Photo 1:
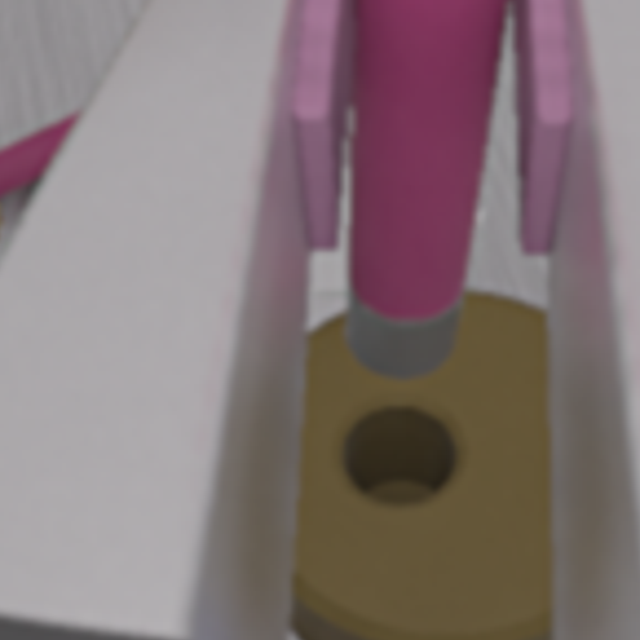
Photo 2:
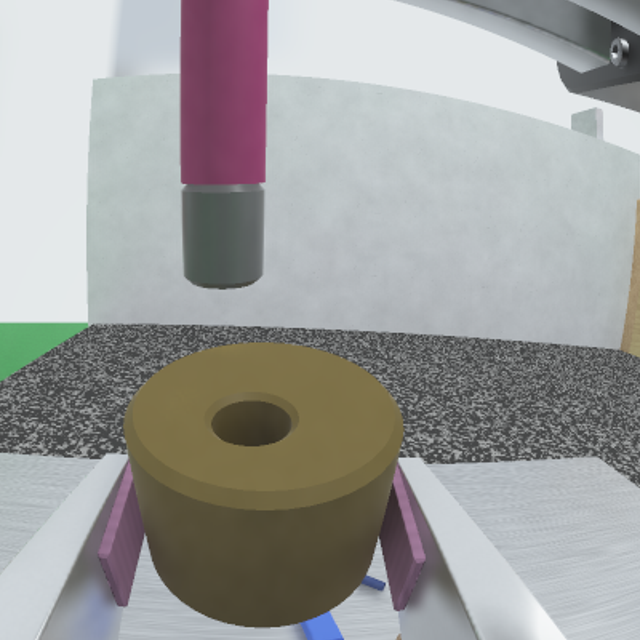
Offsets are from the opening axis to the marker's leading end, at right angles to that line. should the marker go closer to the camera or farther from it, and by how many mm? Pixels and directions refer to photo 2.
closer to the camera, 1.7 mm
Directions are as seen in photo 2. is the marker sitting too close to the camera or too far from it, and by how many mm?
too far from the camera, 1.7 mm
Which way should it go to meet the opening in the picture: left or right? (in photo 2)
Right
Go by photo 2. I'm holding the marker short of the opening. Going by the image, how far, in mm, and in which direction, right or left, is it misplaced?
3.9 mm, left
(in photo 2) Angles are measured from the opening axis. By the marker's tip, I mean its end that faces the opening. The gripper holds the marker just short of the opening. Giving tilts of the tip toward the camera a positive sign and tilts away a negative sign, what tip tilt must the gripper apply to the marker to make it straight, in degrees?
-3°
